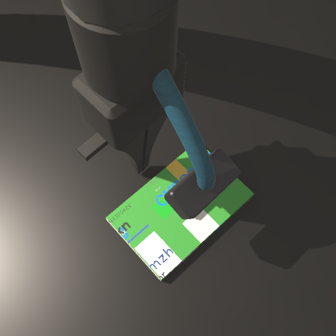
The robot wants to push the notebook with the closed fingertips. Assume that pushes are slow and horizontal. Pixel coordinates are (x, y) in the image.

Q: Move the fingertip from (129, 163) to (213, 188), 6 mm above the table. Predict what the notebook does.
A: It slides, and turns clockwise by about 35° (seen from above).
